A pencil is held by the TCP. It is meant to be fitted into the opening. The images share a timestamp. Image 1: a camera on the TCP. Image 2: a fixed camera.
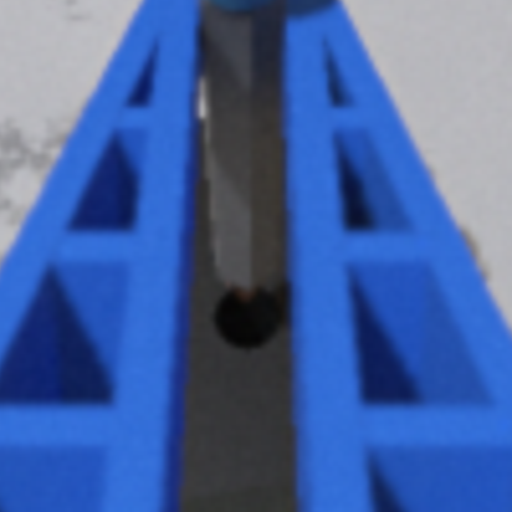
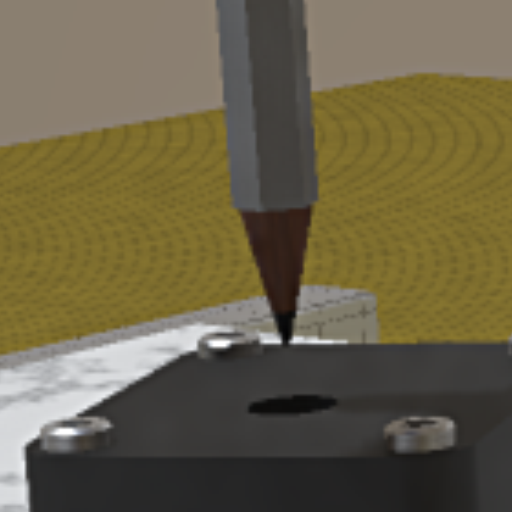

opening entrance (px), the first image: (247, 316)
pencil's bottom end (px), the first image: (246, 299)
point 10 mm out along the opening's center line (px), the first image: (247, 290)
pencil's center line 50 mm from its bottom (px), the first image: (243, 131)
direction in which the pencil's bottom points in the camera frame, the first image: [0.00, 0.53, 0.85]
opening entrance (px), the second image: (292, 405)
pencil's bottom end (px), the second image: (286, 344)
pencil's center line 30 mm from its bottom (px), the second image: (264, 57)
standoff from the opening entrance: 6 mm
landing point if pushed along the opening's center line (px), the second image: (290, 405)
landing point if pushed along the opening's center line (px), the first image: (246, 316)
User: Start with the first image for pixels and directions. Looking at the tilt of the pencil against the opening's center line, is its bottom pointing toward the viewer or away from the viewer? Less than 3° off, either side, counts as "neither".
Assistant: neither
